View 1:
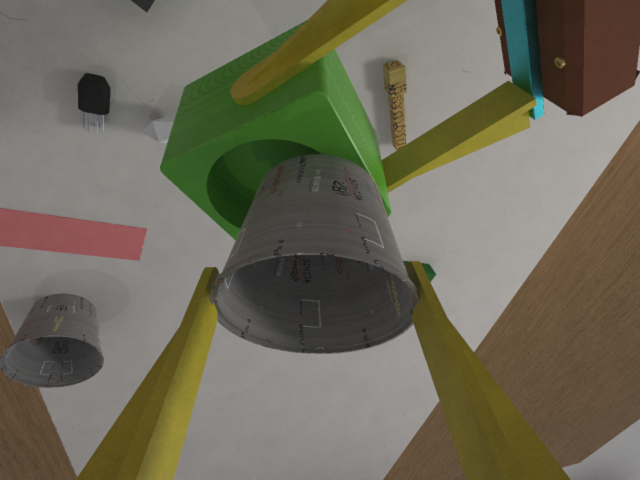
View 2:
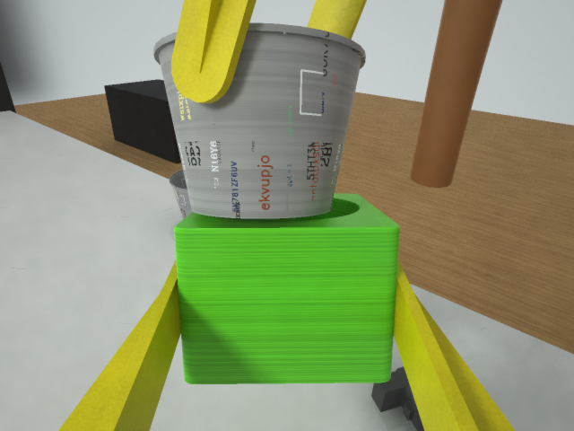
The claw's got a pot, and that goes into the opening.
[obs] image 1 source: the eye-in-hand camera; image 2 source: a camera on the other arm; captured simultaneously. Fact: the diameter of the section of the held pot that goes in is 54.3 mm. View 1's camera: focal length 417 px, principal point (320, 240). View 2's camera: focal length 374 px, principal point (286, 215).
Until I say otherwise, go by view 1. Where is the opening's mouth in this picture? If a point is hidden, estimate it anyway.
(276, 194)
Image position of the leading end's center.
(318, 201)
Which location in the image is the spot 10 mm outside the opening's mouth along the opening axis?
(275, 210)
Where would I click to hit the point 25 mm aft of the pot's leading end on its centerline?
(316, 245)
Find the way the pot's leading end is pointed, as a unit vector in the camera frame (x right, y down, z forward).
[0.02, -0.79, 0.61]
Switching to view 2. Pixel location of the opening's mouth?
(289, 205)
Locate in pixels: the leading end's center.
(262, 208)
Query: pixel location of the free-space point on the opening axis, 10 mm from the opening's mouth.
(289, 182)
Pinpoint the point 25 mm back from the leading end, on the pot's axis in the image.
(261, 144)
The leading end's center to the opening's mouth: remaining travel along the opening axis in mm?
2 mm
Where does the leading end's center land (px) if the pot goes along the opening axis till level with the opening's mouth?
(262, 212)
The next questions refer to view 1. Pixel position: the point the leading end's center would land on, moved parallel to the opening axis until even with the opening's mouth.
(318, 198)
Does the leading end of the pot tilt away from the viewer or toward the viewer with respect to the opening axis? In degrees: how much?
toward, 1.1 degrees
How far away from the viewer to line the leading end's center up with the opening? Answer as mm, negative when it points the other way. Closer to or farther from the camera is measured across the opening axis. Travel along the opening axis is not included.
-2
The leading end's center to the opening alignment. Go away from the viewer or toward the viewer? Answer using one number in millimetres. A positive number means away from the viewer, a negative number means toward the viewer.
-2
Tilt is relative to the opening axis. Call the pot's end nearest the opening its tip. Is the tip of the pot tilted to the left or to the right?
The tip is tilted to the right.
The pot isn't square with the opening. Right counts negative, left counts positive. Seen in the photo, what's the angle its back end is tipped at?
3.3°
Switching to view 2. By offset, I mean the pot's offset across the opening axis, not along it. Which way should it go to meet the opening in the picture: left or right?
Right
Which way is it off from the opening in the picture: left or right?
Left
